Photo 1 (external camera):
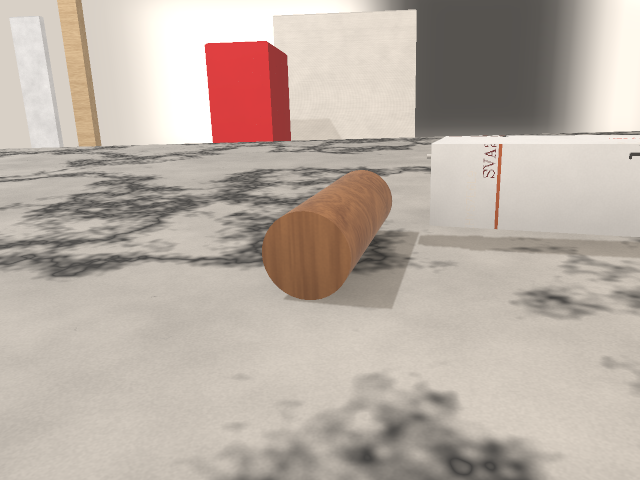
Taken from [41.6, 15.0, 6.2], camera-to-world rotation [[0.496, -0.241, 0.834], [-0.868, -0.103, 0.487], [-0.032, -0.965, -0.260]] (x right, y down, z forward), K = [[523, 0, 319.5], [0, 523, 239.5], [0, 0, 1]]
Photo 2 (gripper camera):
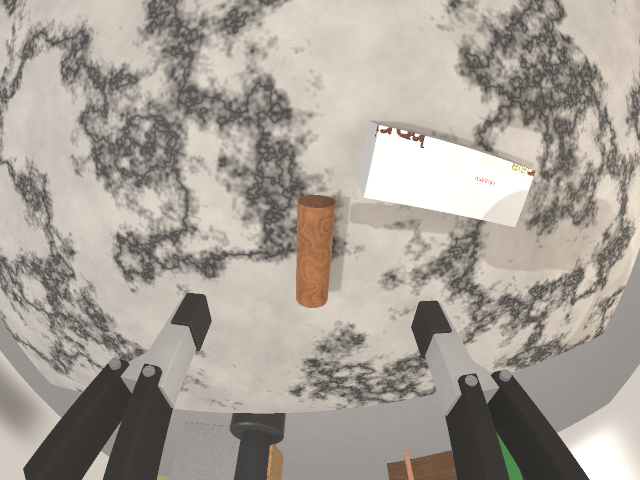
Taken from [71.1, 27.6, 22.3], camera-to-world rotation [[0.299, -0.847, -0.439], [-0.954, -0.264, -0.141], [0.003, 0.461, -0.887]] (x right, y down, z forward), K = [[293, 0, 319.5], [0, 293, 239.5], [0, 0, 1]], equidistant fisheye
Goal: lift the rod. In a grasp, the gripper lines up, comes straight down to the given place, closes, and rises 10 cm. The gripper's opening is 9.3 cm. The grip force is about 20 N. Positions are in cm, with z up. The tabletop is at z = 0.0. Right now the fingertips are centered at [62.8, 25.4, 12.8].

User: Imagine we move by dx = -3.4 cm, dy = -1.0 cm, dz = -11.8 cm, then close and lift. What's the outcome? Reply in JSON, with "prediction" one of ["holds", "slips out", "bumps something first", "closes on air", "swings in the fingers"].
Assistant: {"prediction": "holds"}

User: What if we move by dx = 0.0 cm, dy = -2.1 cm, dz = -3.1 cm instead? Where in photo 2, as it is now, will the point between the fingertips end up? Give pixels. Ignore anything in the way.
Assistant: [349, 284]

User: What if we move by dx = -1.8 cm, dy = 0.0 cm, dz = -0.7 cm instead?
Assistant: [301, 329]

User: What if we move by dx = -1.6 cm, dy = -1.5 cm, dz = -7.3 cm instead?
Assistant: [328, 263]

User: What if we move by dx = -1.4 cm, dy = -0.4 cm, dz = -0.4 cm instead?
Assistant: [311, 331]
